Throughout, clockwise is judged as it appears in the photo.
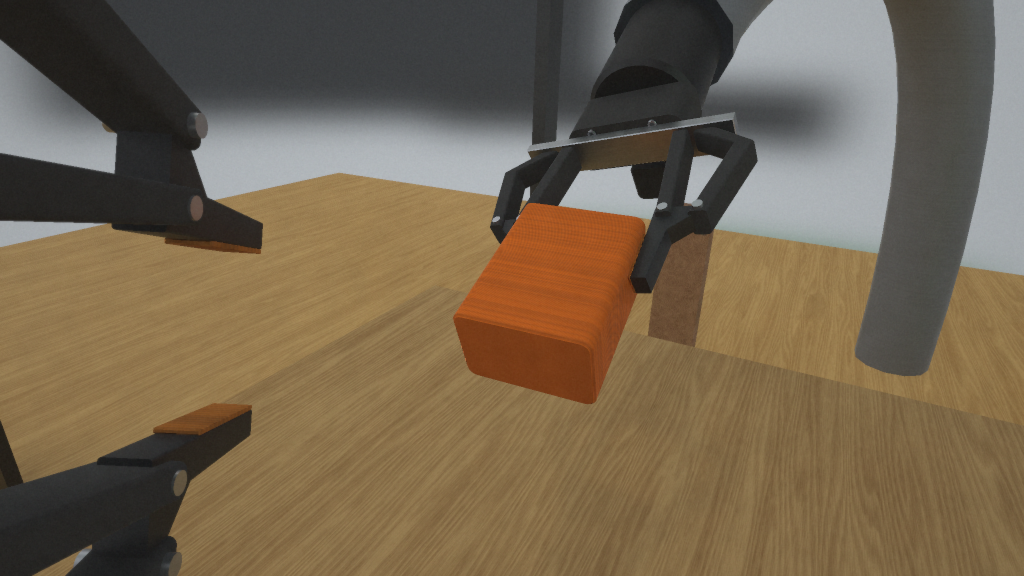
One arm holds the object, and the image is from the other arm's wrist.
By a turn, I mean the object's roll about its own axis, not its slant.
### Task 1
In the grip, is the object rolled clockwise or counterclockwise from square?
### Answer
Clockwise
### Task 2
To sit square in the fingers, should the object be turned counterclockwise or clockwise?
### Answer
Counterclockwise
